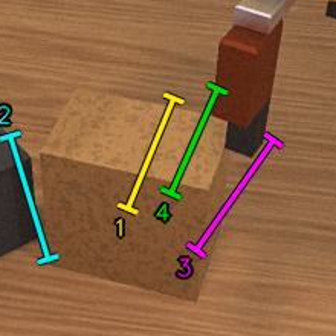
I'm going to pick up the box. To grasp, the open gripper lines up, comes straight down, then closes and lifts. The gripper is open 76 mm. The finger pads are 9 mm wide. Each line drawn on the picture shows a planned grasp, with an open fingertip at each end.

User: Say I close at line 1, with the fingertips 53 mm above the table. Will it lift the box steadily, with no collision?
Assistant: Yes
